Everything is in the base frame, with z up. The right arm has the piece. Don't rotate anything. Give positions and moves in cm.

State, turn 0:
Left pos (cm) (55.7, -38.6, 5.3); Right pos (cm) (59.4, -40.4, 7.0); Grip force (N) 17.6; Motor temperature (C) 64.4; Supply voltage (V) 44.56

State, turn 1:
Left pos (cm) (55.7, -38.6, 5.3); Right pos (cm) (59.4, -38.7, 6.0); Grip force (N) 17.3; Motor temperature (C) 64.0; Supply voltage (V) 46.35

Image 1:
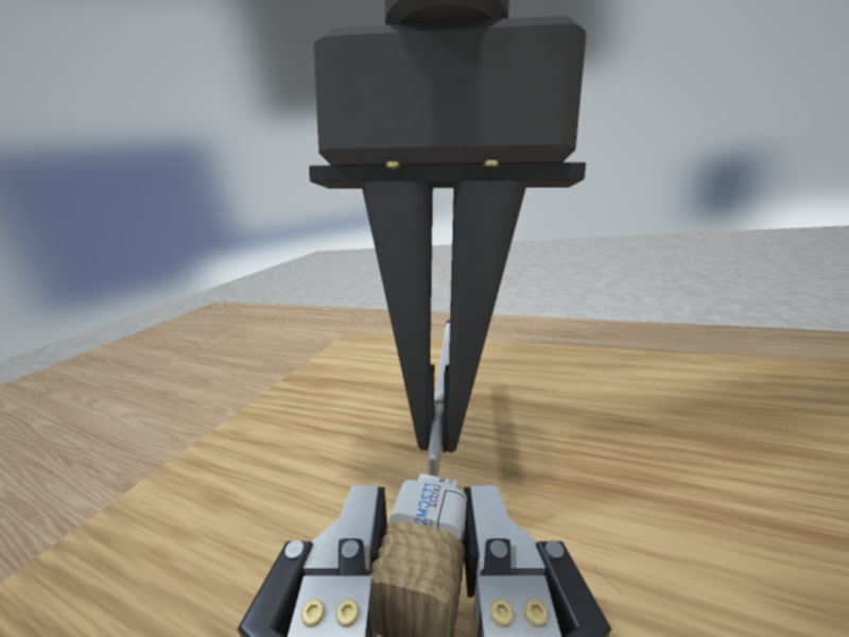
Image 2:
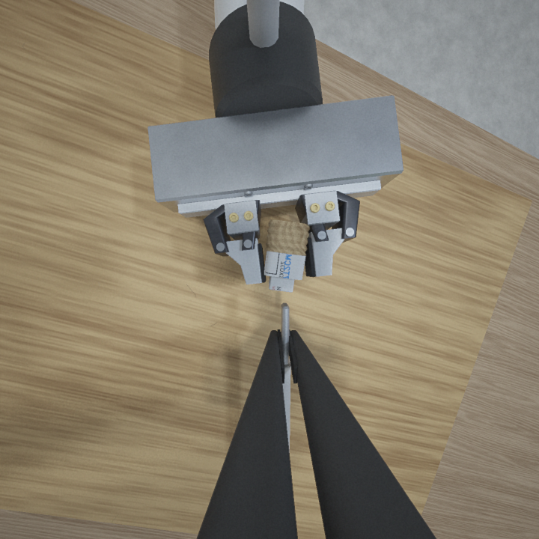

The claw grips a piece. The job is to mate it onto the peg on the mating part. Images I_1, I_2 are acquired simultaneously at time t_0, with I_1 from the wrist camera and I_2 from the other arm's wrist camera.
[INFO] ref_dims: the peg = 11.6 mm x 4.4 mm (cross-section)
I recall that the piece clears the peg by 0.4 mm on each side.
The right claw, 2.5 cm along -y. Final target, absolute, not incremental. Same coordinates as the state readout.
(59.4, -41.2, 6.0)
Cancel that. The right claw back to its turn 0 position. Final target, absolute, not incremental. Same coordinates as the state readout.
(59.4, -40.4, 7.0)
